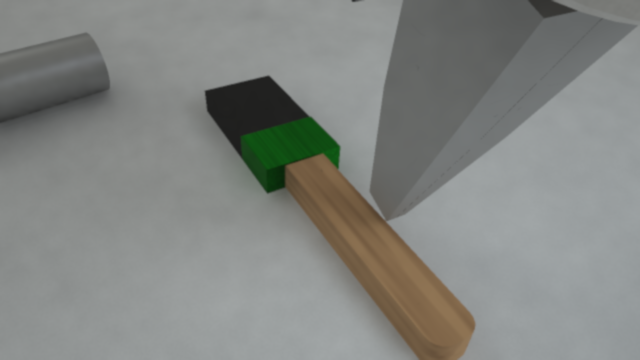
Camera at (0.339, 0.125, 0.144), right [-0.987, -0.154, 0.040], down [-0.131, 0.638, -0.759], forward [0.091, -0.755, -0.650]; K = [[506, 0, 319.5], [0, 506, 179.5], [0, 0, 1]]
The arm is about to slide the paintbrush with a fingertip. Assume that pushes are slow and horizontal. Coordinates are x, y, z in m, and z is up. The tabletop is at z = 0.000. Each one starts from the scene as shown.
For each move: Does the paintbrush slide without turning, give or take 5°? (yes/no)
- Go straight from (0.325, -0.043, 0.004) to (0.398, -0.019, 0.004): no
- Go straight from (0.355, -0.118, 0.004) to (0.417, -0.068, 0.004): no
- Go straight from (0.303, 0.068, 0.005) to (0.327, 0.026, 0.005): yes
